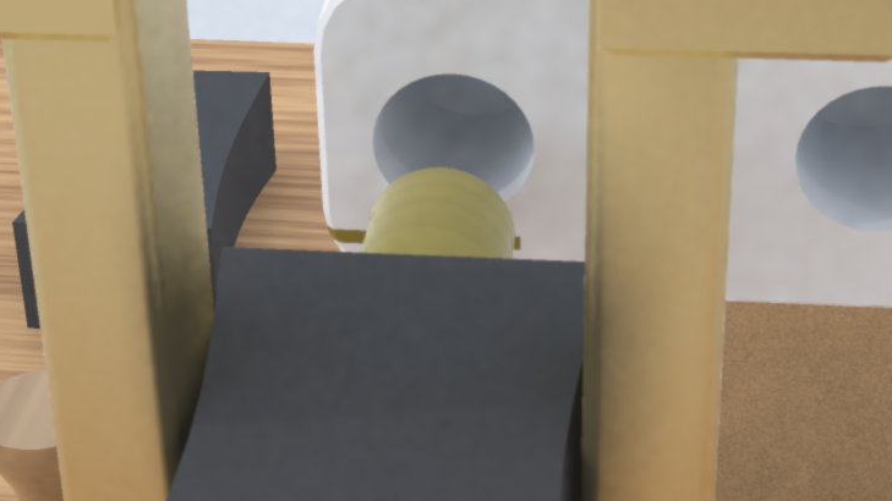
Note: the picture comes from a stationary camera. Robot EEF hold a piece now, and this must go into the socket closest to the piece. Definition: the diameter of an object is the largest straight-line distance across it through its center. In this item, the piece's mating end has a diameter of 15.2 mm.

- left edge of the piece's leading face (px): (375, 213)
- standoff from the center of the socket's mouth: 9 mm
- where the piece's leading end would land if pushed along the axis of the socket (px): (451, 185)
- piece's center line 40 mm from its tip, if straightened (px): (393, 465)

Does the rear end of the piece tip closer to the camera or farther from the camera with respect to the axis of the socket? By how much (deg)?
0°
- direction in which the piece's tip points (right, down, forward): [0.14, -0.49, 0.86]
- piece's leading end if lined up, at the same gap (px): (444, 187)

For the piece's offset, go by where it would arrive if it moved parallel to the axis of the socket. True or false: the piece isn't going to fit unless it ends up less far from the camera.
True

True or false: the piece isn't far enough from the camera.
False
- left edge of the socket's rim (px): (373, 129)
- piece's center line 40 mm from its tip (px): (393, 465)
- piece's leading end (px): (442, 227)
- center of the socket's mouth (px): (453, 146)
